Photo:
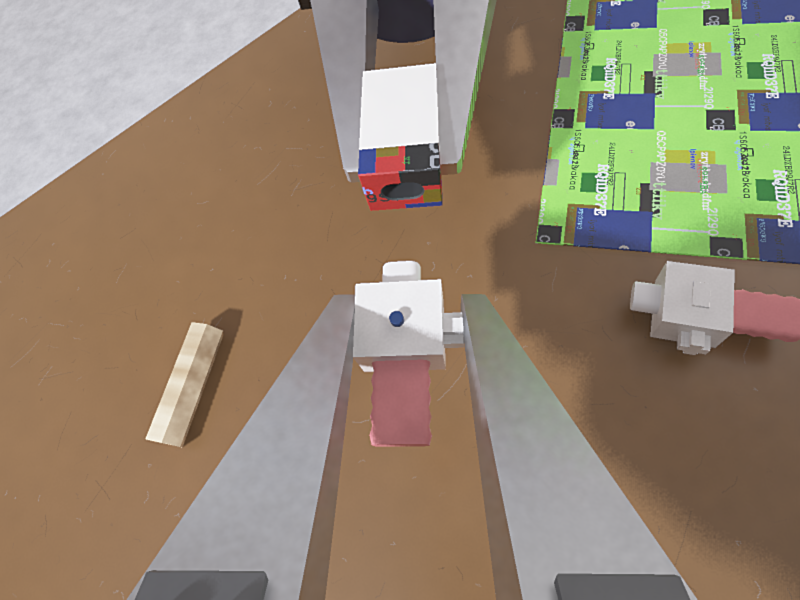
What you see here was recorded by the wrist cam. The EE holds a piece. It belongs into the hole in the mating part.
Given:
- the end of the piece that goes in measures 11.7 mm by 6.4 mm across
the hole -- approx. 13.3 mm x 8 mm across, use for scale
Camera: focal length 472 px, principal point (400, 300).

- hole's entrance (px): (402, 191)
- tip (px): (401, 266)
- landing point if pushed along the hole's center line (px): (401, 198)

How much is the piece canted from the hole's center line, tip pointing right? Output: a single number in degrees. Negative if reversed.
0.1

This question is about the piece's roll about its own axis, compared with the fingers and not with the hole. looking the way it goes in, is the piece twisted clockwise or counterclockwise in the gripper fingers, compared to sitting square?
counterclockwise

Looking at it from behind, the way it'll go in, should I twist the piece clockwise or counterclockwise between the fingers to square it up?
clockwise

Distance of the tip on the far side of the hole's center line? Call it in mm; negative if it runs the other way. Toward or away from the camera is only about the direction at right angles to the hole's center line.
3.5

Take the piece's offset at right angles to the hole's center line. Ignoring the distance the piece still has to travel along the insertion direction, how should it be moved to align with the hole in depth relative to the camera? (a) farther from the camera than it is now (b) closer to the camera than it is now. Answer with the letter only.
b

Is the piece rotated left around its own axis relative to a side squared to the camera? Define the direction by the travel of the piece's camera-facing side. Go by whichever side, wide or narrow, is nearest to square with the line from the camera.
yes
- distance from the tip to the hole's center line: 3.5 mm
